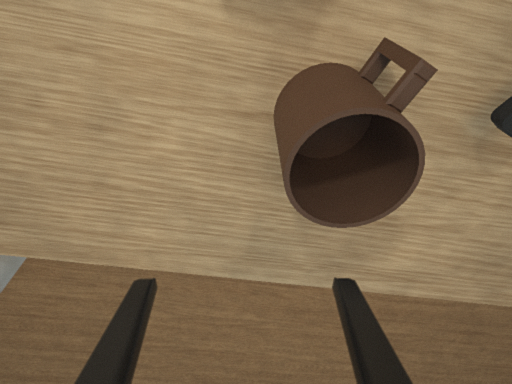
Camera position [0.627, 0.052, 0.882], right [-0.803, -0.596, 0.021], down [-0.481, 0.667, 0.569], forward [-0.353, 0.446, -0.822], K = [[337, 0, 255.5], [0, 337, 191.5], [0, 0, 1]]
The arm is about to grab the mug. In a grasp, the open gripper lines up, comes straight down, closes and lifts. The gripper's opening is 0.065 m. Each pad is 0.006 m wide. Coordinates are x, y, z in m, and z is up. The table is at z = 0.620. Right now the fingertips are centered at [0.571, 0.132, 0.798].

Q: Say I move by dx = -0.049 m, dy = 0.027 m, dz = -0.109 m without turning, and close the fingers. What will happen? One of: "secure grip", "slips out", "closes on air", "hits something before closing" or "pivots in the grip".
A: hits something before closing

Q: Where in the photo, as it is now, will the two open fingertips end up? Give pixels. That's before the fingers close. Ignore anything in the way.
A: [234, 209] and [323, 210]

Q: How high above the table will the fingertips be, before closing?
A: 0.070 m
